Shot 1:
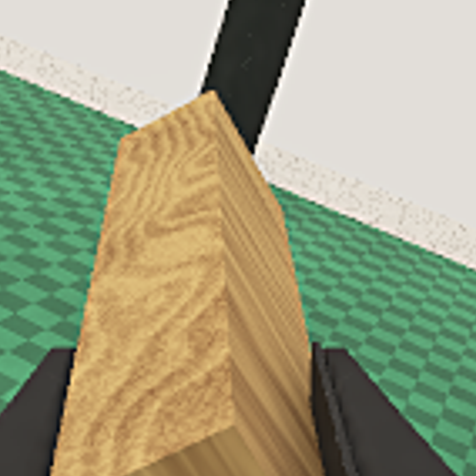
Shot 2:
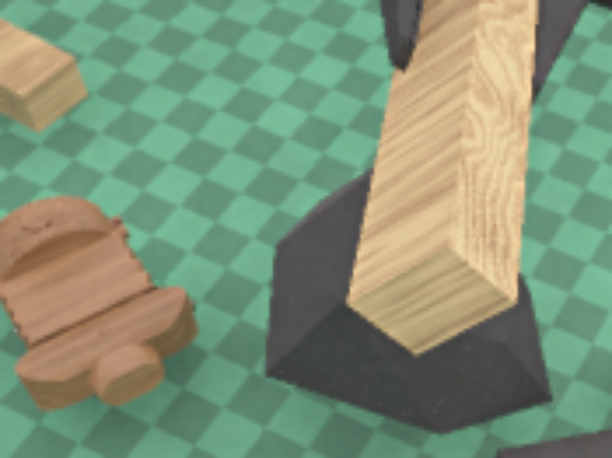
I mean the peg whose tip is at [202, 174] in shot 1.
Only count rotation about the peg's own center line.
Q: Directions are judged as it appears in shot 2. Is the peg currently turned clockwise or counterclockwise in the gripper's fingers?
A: Clockwise
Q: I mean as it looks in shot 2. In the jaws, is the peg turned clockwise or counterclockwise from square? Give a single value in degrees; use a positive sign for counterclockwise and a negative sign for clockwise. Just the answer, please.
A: -29
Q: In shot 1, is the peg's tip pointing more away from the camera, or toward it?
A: Away
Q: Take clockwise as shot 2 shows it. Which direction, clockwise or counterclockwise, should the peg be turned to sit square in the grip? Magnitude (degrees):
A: 29° counterclockwise
